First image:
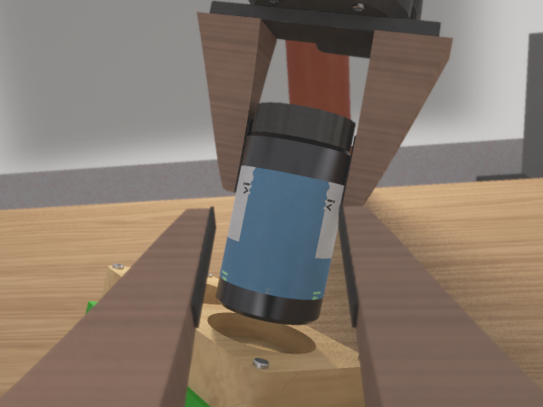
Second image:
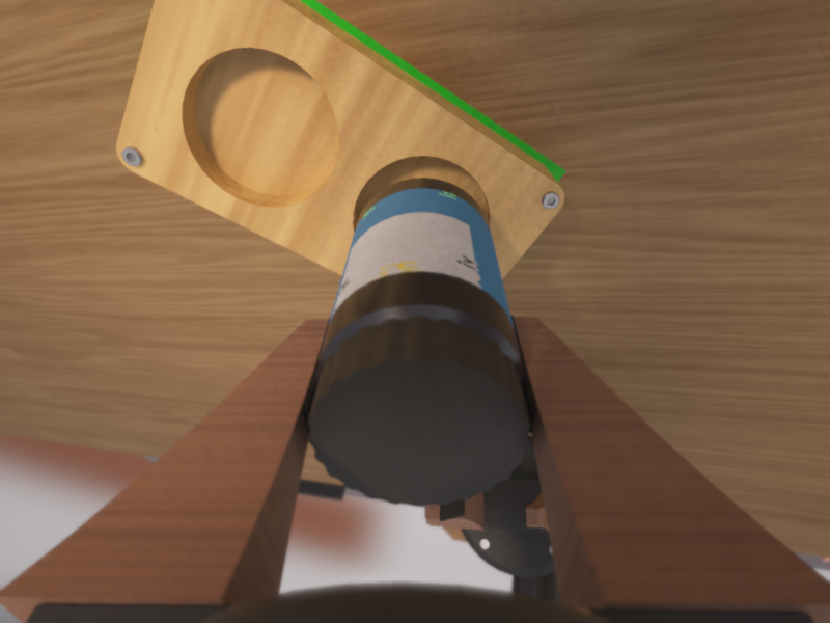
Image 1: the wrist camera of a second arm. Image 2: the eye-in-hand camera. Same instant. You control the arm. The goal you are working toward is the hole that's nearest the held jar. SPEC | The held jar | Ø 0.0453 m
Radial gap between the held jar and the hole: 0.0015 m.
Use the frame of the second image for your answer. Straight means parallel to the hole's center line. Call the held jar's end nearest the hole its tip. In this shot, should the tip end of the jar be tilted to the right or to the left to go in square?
It should be tilted to the left.

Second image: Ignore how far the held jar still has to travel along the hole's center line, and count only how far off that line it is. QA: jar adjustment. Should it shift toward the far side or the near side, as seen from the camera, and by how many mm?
Near side, 1.4 mm

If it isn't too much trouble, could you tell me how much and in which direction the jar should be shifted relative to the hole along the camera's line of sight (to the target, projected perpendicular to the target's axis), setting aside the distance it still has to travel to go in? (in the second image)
1.4 mm toward the camera
